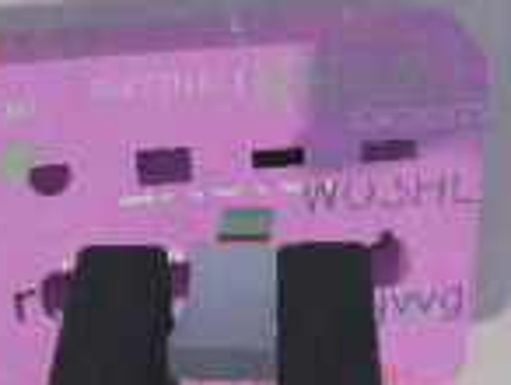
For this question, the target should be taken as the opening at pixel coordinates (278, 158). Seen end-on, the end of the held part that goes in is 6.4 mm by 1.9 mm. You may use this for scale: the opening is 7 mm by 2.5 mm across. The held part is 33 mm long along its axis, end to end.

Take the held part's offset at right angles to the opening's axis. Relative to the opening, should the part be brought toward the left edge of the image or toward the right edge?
It should be brought toward the right edge.
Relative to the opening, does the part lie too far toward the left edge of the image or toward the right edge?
It lies too far toward the left edge.
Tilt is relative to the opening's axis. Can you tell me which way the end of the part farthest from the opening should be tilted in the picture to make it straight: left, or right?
Right
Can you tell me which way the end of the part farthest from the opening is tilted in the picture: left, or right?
Left
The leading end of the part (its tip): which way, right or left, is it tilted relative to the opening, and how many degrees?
Right, 12°
